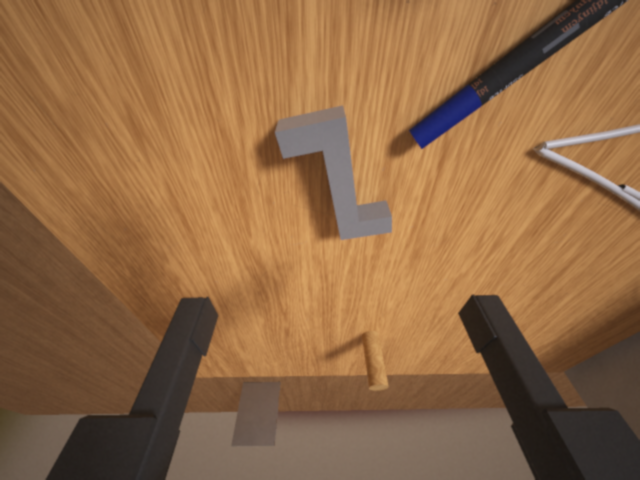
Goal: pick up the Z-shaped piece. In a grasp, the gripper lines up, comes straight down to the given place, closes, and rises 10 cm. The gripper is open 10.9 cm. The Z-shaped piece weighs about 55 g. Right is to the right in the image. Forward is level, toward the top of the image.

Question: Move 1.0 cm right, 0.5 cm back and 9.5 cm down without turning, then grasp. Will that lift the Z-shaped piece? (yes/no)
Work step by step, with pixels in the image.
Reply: Open fingertips: [268, 194] and [418, 193]
Their height above the table: 2.7 cm
Way in: clear.
Between the pads: nothing. They close 0.5 cm short of it.
Answer: no
